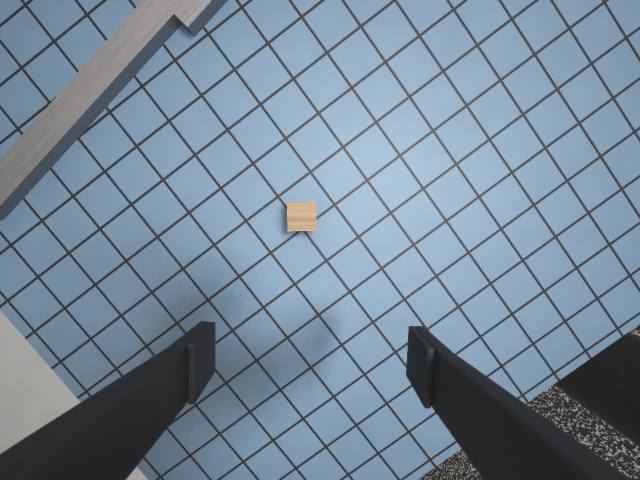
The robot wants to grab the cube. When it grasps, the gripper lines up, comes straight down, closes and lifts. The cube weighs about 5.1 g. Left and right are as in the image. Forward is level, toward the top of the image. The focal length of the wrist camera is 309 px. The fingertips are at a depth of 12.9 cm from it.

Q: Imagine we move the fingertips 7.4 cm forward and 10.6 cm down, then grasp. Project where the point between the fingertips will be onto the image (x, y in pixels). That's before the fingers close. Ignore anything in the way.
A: (312, 189)

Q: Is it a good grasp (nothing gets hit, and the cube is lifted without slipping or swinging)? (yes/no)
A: no
